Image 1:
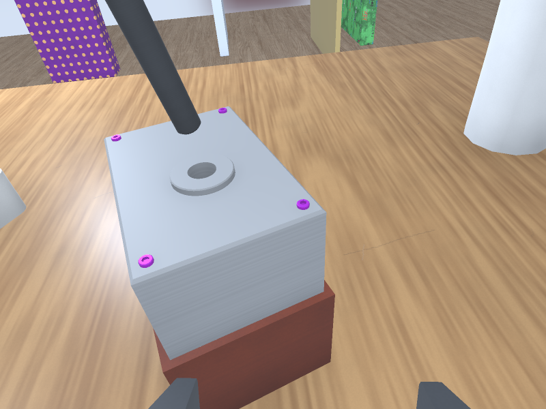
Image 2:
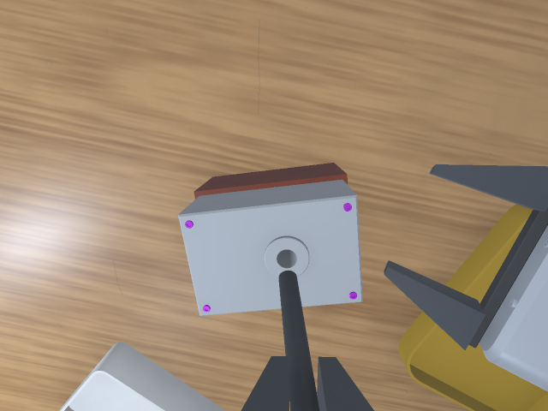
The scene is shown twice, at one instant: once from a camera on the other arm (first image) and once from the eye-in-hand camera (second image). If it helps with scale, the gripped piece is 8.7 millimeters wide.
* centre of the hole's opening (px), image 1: (201, 170)
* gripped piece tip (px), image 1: (189, 128)
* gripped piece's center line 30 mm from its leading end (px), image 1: (145, 41)
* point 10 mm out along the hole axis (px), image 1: (196, 146)
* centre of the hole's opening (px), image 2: (286, 258)
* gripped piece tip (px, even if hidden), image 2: (287, 276)
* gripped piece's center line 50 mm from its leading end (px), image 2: (300, 377)
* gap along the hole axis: 17.6 mm
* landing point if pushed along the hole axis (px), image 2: (287, 260)
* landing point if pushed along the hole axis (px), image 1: (200, 171)
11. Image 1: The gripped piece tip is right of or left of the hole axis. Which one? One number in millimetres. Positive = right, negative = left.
-0.6
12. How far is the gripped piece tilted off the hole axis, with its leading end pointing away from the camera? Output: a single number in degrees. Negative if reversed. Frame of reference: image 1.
5
